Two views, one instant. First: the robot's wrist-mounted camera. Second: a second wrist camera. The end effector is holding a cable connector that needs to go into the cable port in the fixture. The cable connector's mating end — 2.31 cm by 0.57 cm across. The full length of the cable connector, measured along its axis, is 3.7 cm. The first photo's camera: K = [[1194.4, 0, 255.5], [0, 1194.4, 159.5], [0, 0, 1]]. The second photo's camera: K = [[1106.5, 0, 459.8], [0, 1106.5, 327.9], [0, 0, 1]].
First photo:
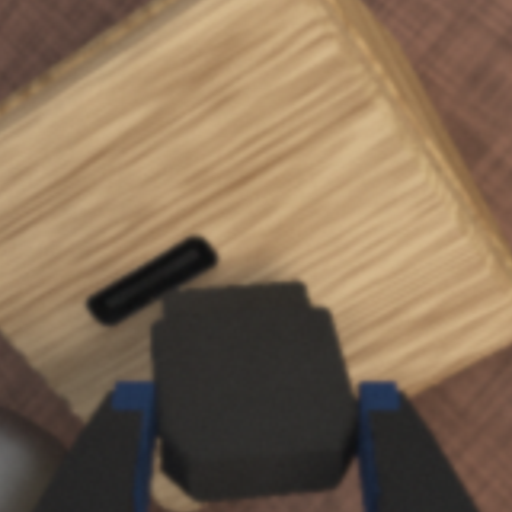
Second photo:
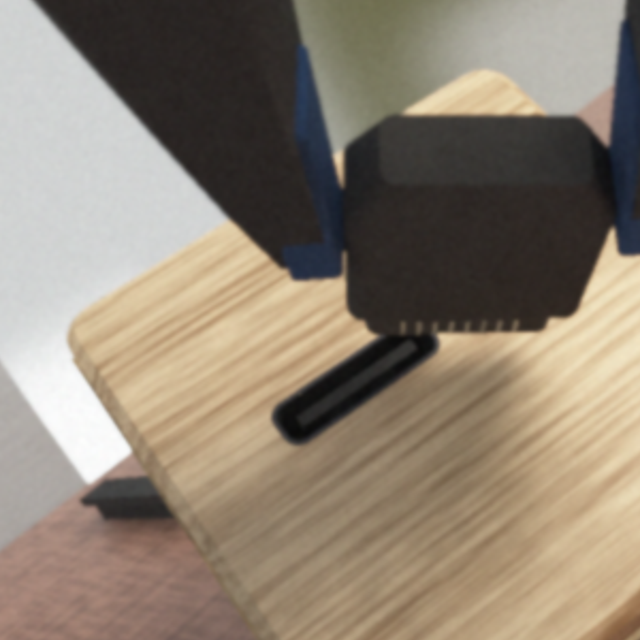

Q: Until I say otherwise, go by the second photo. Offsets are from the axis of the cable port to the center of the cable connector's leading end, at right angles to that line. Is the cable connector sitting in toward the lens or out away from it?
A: out

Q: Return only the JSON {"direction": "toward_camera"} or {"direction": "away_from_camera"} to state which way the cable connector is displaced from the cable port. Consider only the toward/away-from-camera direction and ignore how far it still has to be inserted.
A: {"direction": "away_from_camera"}

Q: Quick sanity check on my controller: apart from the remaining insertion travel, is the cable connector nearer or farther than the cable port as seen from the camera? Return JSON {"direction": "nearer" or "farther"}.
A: {"direction": "farther"}

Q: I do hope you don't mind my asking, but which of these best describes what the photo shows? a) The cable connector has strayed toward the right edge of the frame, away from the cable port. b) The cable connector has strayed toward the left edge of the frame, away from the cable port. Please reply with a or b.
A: a

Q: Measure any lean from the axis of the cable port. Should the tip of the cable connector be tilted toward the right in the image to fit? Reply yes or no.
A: yes

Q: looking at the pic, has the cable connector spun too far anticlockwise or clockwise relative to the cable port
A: clockwise

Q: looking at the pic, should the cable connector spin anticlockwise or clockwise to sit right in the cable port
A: anticlockwise

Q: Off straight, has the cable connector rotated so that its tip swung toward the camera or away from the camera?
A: Away from the camera

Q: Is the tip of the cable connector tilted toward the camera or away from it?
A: away
